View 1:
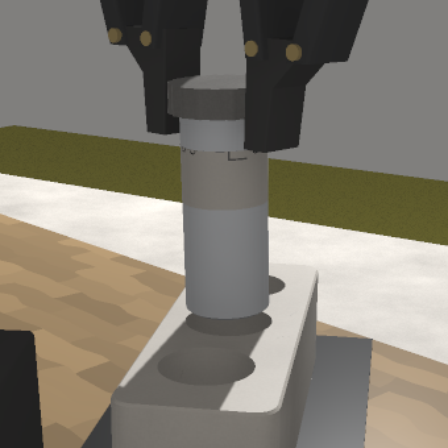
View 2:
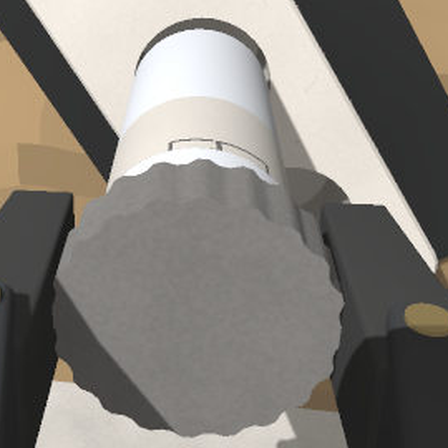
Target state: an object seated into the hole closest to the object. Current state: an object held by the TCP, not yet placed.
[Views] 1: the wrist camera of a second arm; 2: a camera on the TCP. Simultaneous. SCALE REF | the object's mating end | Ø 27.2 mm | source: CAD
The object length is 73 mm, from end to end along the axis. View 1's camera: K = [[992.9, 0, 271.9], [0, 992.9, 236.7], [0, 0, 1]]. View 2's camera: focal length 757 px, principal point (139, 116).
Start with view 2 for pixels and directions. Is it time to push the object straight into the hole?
Yes. It's lined up and straight, so slide it straight in.
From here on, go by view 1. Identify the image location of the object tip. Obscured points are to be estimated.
(227, 306)
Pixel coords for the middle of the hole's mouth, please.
(228, 320)
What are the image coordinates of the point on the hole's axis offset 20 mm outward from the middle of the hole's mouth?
(229, 262)
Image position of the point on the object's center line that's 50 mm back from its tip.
(224, 156)
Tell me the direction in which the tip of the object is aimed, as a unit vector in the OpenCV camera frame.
[0.01, 0.96, 0.28]
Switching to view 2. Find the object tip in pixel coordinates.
(199, 92)
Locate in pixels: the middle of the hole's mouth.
(201, 84)
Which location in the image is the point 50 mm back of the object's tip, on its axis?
(196, 220)
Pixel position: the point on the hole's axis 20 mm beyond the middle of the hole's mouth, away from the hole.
(202, 119)
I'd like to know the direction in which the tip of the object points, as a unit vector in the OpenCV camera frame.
[0.08, -0.40, 0.91]
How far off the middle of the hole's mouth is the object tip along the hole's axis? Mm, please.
4.7 mm
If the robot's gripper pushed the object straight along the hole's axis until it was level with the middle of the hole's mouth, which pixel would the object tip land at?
(199, 84)
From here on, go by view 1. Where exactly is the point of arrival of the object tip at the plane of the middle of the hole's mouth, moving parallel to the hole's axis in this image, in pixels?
(227, 320)
